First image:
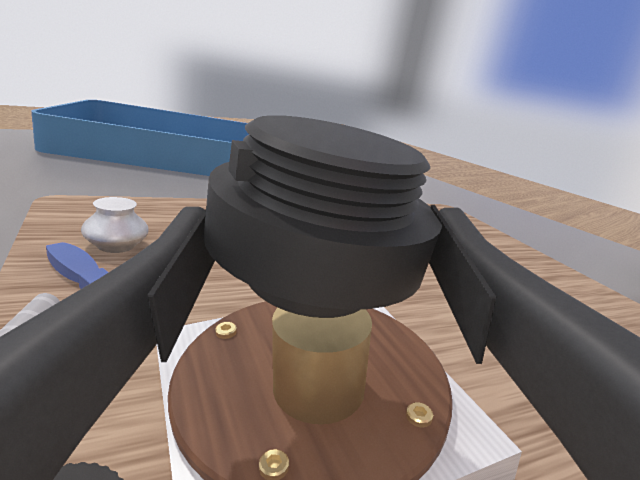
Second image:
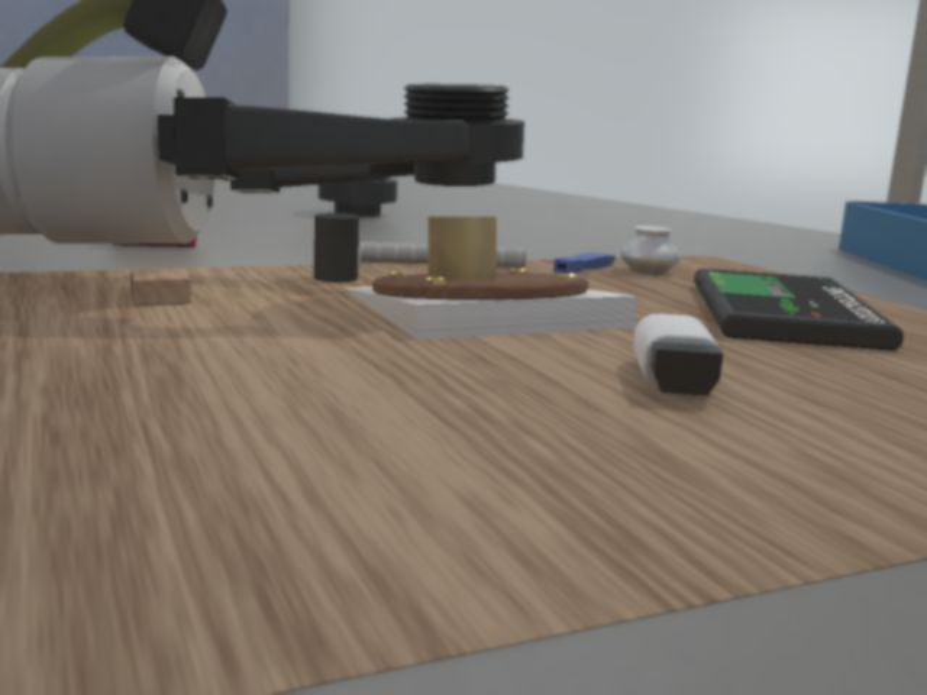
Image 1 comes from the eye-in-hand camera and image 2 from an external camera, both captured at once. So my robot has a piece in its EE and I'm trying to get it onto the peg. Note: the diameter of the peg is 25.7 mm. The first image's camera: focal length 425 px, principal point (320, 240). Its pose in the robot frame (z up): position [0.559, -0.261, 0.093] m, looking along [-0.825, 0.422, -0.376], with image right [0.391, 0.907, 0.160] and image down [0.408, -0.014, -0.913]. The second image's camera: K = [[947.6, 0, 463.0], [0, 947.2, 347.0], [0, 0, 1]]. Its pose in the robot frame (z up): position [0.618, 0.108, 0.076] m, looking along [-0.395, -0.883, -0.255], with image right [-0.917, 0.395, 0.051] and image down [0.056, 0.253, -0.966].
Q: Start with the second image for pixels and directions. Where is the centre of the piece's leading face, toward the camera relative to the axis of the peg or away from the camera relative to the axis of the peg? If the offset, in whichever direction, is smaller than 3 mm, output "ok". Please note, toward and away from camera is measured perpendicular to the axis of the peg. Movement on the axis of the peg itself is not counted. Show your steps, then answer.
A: The second image: leading end at (455, 181), peg at (462, 216)
The first image: leading end at (308, 280), peg at (322, 319)
Let g be the gap along the axis, d the offset away from the second image's camera, and s the offset to the right in the second image
s ≈ -2.6 mm
In the second image it looks 12.9 mm out along the axis: 1.0 g = 12.9
In the first image it looks -3.8 mm across the axis (right is positive): -1.0 d - 0.03 s = -3.8
Solving: g = 12.9 mm, d = 3.9 mm
Final answer: Away
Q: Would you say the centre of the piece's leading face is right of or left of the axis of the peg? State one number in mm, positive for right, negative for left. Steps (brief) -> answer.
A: Leading end at (455, 181), peg at (462, 216)
Gap along the axis ≈ 13.0 mm
Pushed straight on, it lands at (455, 216)
Its miss has a component of 6.9 px left
Scale that way ≈ 2.68 px/mm
Offset = 6.9 / 2.68 = 2.6 mm
Final answer: -2.6
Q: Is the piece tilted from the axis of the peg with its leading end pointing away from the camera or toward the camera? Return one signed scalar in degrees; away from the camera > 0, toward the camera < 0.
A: 9
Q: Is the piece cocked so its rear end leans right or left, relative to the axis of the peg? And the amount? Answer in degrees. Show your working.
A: Leading end at (455, 181)
30 mm back along its center line: (456, 98)
If it were straight, that would be at (454, 99)
The difference has a component of 1.5 px right
At about 2.73 px/mm, that's 1.5 / 2.73 = 0.5 mm
Its rear end leans asin(0.5 / 30) = 1° that way, so its leading end points left
Final answer: 1° right
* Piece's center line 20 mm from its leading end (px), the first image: (325, 203)
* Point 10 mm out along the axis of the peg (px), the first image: (323, 286)
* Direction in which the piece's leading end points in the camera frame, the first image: [-0.20, 0.89, 0.40]
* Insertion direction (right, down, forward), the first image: [-0.04, 0.90, 0.43]
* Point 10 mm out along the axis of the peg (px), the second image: (462, 189)
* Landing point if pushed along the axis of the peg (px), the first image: (306, 325)
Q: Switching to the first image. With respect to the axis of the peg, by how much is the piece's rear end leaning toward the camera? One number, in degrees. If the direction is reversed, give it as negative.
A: -1
